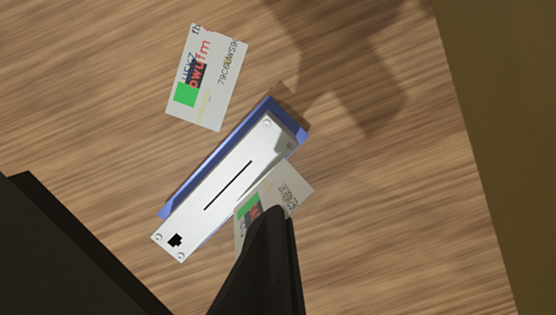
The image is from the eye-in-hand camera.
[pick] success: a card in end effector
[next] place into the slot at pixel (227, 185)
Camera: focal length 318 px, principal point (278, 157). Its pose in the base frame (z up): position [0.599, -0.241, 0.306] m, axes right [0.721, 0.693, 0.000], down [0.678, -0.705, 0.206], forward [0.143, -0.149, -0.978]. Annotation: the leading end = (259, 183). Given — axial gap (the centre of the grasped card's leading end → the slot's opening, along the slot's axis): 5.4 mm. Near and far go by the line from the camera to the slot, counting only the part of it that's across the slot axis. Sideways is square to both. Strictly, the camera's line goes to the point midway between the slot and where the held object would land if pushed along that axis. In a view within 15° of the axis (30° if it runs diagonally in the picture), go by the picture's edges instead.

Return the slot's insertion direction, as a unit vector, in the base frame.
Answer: [0.00, 0.00, -1.00]
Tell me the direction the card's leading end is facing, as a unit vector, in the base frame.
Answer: [-0.09, -0.12, -0.99]
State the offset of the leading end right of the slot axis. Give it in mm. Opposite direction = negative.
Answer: +21.8
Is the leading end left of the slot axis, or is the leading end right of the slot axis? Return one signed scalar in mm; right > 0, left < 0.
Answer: +21.8
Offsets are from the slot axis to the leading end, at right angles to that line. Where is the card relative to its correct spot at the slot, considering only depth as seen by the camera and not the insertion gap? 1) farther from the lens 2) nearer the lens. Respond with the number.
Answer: 2
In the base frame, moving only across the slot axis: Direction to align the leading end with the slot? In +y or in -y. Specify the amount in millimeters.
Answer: -y, 19.6 mm
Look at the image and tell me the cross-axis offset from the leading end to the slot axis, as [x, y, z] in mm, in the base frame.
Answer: [-15.3, -19.6, 0.0]
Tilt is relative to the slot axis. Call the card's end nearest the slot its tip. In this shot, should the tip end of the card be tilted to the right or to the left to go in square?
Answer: It should be tilted to the right.
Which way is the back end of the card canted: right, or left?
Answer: It's canted right.
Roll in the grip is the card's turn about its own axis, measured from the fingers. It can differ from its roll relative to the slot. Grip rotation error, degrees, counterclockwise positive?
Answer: +5°
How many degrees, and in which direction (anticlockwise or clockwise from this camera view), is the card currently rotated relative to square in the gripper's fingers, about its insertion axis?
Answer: 5°, anticlockwise
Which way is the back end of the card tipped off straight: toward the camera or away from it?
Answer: The back end is tipped toward the camera.
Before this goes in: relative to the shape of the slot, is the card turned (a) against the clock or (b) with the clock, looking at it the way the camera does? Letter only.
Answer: b
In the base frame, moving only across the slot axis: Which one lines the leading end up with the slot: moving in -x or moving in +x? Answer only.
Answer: -x
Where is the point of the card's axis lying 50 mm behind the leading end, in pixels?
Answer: (266, 205)
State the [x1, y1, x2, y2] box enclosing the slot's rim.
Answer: [203, 160, 252, 210]
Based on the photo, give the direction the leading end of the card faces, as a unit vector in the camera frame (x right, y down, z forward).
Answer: [-0.15, -0.18, 0.97]
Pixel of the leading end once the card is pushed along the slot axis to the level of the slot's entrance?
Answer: (259, 181)
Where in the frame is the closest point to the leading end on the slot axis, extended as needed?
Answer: (226, 187)
